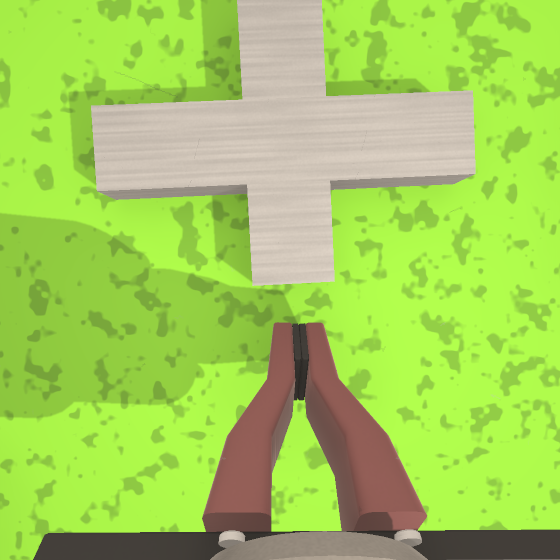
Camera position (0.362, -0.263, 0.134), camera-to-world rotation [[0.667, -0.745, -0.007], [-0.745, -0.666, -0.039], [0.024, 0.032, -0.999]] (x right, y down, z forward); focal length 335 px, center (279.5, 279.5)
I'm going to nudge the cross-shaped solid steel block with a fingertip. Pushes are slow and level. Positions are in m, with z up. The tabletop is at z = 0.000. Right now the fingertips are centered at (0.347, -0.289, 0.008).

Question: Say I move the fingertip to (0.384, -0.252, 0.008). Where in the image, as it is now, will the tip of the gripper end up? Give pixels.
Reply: (288, 204)

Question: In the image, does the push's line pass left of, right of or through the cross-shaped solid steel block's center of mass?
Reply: Through it

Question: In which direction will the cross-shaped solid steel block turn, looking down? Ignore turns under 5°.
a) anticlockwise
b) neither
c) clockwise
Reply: b
